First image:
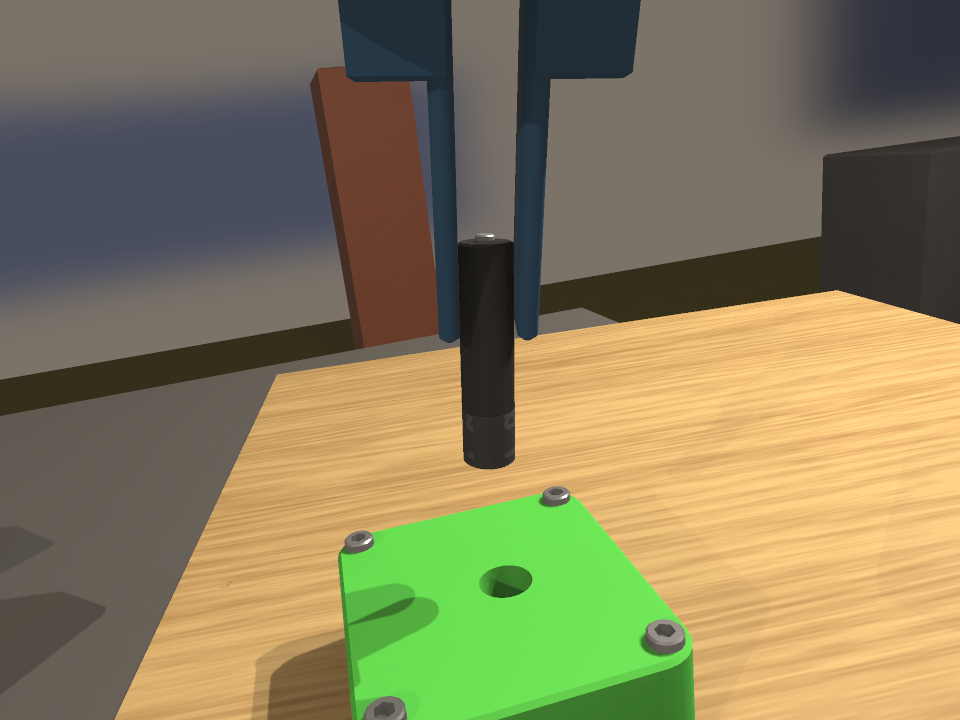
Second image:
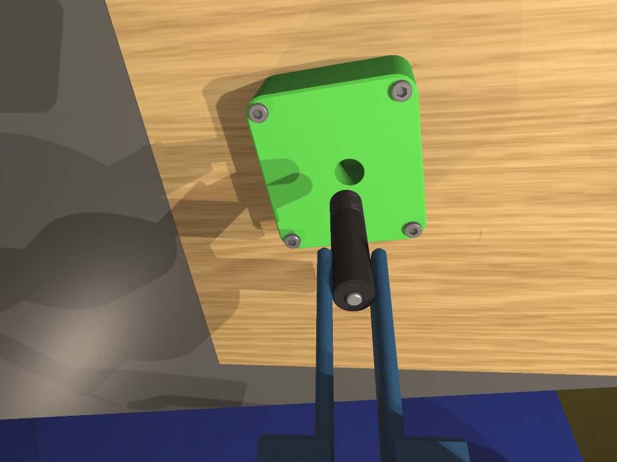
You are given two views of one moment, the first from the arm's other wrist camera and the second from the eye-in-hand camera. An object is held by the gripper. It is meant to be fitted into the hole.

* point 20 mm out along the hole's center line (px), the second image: (347, 199)
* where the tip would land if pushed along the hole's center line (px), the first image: (503, 573)
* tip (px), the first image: (489, 459)
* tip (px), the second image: (345, 203)
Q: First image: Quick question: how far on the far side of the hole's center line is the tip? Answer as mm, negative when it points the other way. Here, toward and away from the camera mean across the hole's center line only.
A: 2.6
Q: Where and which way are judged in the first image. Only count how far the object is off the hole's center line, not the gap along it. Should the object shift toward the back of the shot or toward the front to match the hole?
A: Toward the front
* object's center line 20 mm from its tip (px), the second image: (348, 239)
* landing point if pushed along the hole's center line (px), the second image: (349, 166)
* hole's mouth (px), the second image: (349, 172)
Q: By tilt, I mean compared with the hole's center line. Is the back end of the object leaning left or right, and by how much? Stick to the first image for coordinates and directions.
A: Right, 5°
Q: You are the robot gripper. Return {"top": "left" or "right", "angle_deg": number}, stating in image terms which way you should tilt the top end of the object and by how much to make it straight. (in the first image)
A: {"top": "left", "angle_deg": 5}
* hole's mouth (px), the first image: (505, 581)
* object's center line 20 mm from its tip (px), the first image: (487, 365)
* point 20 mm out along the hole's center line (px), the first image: (495, 495)
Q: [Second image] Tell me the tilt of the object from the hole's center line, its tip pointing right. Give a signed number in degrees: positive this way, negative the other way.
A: -5
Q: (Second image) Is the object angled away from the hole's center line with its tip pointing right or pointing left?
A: left
